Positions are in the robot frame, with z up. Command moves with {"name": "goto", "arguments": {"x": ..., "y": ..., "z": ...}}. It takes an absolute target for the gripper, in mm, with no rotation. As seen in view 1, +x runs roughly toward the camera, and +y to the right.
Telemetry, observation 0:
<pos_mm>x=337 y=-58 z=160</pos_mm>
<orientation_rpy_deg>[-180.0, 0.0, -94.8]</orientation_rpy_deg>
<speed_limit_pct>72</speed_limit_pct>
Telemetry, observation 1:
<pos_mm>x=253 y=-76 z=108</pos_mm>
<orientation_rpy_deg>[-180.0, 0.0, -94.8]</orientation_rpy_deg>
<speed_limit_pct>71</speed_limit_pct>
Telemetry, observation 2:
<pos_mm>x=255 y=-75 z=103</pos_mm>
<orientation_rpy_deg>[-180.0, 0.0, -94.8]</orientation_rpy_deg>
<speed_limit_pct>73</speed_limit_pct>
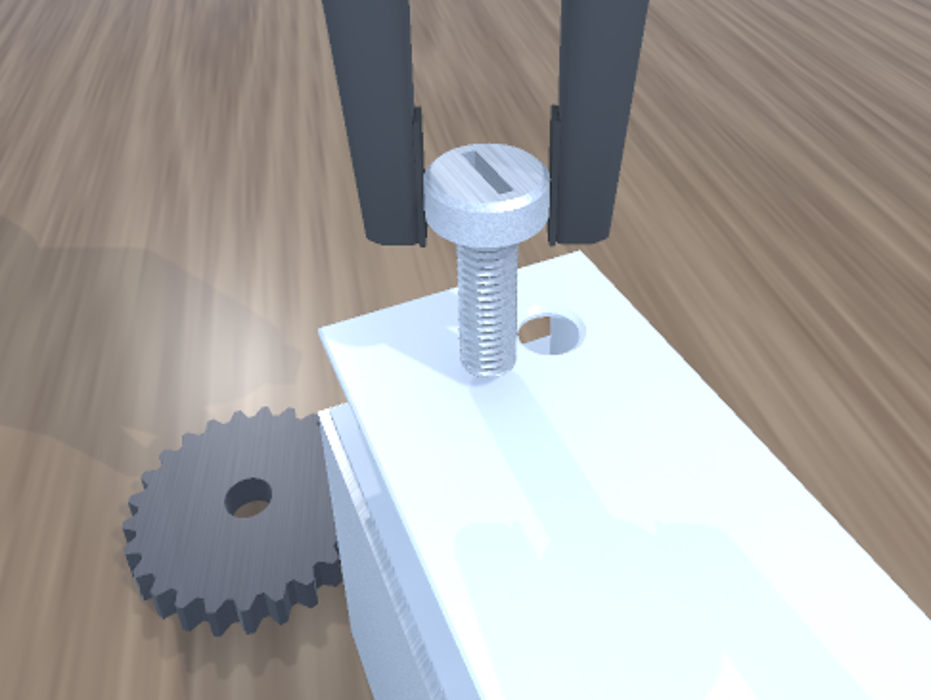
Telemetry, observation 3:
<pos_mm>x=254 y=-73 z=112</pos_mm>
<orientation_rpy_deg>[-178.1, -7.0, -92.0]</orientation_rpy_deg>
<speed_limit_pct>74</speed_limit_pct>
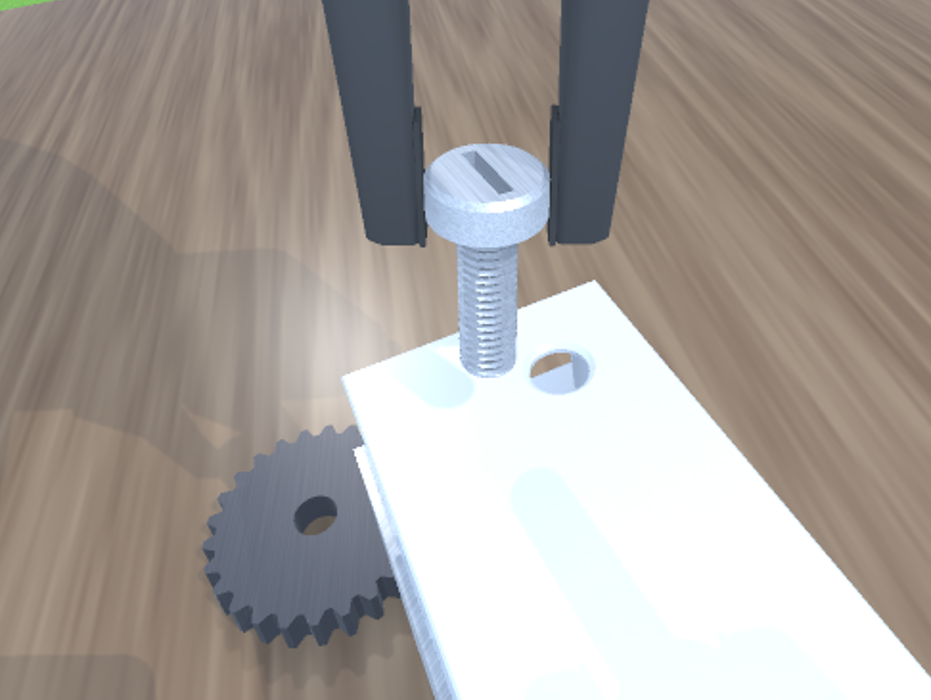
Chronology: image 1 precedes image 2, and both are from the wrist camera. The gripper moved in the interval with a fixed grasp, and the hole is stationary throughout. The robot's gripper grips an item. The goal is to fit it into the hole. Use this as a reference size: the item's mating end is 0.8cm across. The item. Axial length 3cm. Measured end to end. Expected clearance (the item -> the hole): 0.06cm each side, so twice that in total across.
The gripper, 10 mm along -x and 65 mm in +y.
{"name": "goto", "arguments": {"x": 244, "y": -8, "z": 112}}
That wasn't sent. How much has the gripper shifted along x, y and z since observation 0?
x=-83 y=-15 z=-48
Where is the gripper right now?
x=254 y=-73 z=112
